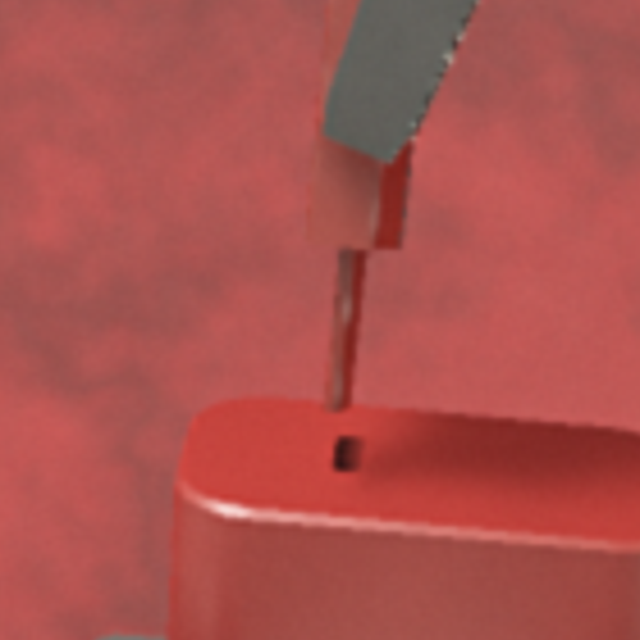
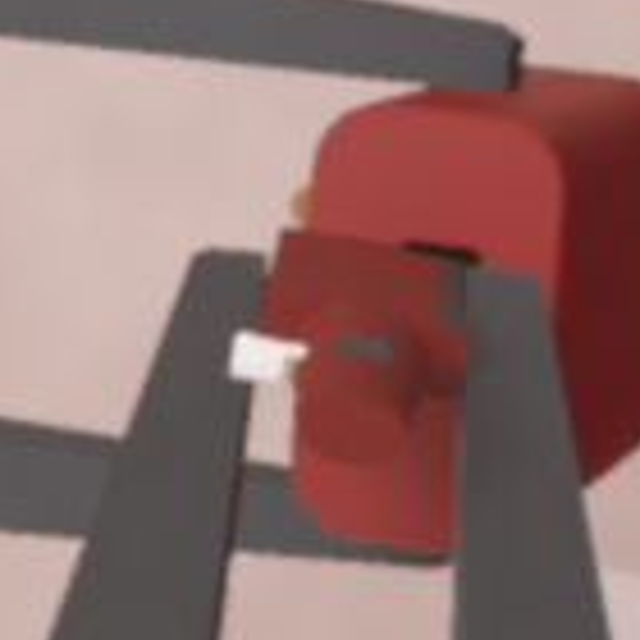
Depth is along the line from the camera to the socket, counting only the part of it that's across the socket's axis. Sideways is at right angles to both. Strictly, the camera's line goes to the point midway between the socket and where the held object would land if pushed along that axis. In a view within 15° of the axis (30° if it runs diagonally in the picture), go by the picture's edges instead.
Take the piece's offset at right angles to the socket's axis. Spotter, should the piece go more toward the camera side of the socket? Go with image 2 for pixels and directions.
Yes

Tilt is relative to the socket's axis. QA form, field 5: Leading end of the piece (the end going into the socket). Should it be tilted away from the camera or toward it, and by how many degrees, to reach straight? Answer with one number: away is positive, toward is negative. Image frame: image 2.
-15°

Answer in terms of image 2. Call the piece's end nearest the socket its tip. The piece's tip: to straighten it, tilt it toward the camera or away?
Toward, by 15°.

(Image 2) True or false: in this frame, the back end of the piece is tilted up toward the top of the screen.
False

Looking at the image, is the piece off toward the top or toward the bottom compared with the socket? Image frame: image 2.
It's off toward the top of the image.

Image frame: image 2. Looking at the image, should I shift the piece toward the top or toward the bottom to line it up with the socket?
Shift it toward the bottom of the image.

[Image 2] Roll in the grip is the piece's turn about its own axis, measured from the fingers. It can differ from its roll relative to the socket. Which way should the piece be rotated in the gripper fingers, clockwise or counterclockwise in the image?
Counterclockwise

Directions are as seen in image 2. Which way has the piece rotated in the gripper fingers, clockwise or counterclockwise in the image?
Clockwise

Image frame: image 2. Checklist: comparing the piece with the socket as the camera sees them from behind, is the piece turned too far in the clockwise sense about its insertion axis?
Yes
